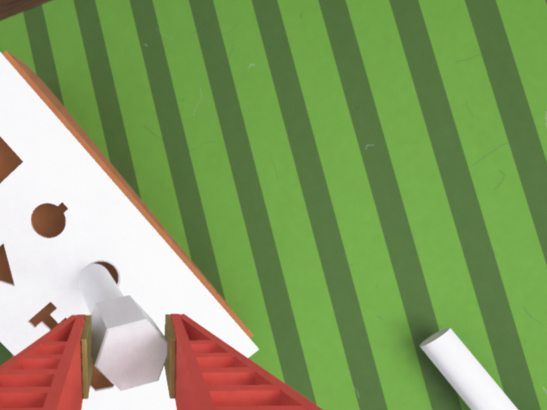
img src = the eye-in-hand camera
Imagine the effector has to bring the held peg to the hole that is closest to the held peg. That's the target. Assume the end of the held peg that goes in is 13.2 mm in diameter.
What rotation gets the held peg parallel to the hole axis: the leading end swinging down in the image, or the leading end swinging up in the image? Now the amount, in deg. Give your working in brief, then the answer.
Leading end at [94, 279]
50 mm back along its center line: [114, 319]
If it were straight, that would be at [85, 318]
The difference has a component of 1.7 px down in the image
At about 3.0 px/mm, that's 1.7 / 3.0 = 0.6 mm
Its back end leans asin(0.6 / 50) = 1° that way, so its leading end points up in the image
So: 1° down
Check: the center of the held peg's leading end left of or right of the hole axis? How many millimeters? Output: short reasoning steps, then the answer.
Leading end at [94, 279], hole at [101, 278]
Gap along the axis ≈ 1.4 mm
Pushed straight in, it lands at [94, 278]
Its miss has a component of 7.1 px left
Scale that way ≈ 2.47 px/mm
Offset = 7.1 / 2.47 = 2.9 mm
So: 2.9 mm left
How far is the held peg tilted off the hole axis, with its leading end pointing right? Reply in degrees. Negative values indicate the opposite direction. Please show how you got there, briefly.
Leading end at [94, 279]
50 mm back along its center line: [114, 319]
If it were straight, that would be at [85, 318]
The difference has a component of 29.5 px right
At about 3.16 px/mm, that's 29.5 / 3.16 = 9.3 mm
Its back end leans asin(9.3 / 50) = 11° that way, so its leading end points left
So: -11
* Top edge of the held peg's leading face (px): [93, 263]
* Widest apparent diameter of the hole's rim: 35 px
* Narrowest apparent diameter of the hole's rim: 33 px
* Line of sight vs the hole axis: 14°
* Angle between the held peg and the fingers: 11°
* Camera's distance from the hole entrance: 22.5 cm
